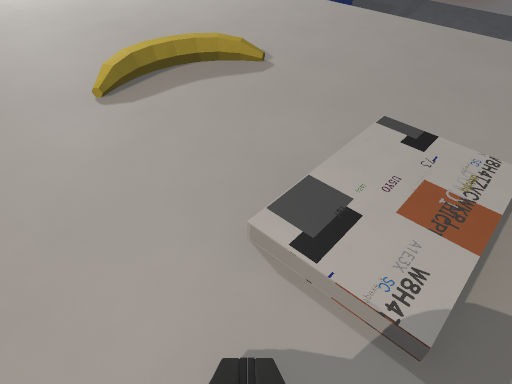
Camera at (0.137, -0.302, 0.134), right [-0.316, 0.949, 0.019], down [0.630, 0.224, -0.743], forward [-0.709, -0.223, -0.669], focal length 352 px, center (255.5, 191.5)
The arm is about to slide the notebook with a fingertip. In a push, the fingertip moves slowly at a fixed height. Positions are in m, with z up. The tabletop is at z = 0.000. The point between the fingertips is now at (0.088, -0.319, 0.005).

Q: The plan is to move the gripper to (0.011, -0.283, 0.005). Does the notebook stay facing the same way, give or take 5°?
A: Yes.

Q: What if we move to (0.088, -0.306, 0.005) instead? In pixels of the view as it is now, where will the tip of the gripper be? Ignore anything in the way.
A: (281, 377)

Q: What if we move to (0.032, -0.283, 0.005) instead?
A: (365, 268)

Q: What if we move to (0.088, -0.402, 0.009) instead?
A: (49, 290)
